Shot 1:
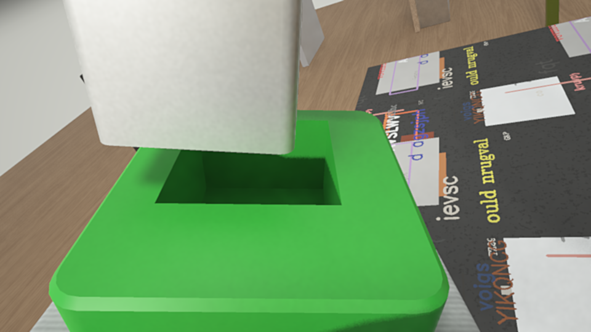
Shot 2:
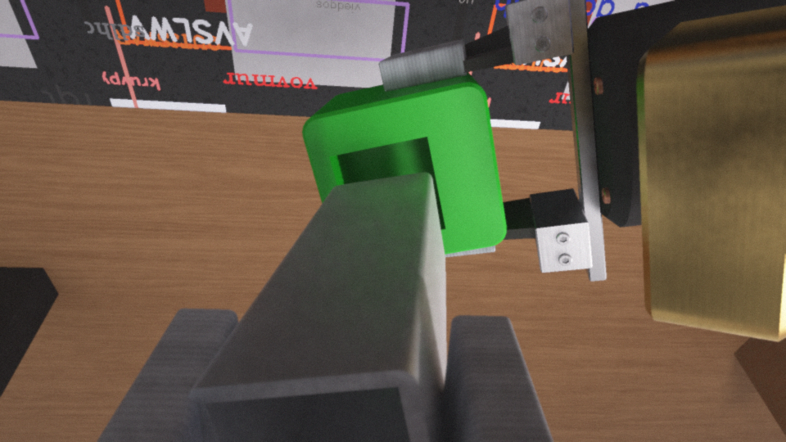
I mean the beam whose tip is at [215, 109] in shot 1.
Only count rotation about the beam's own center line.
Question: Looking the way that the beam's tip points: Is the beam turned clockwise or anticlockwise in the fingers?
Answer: Anticlockwise

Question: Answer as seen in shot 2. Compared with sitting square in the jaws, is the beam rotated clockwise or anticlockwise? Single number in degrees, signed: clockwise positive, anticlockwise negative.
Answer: -13

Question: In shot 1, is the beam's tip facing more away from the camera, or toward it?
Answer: Away
